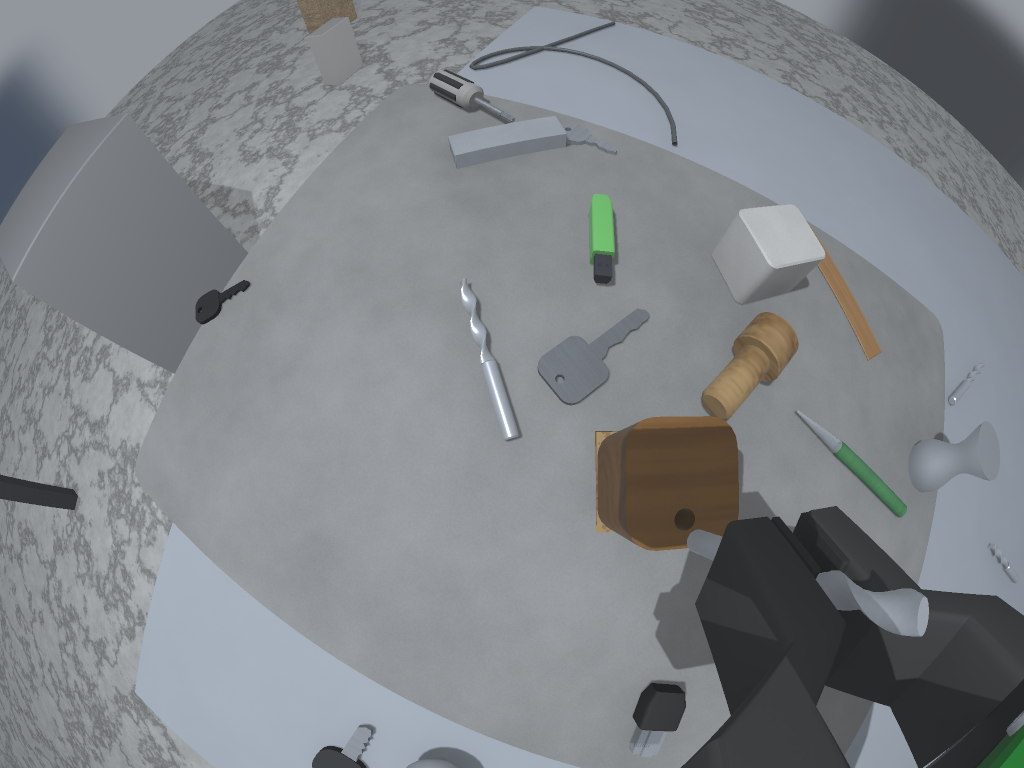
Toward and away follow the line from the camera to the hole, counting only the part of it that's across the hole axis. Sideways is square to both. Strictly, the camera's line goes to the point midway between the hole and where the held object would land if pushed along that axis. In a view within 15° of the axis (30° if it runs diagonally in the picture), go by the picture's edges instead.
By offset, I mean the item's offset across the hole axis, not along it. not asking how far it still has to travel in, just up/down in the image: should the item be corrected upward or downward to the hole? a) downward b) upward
b

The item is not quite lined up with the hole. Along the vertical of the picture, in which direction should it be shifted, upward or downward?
Upward

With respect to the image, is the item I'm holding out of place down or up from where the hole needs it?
down

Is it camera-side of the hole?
No.

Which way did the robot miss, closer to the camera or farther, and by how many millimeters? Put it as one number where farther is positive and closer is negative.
+2 mm

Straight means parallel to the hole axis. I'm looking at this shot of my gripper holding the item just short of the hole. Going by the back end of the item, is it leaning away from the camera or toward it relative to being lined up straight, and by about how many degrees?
Away from the camera, 3°

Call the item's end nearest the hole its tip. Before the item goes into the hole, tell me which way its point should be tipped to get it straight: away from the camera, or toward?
Away
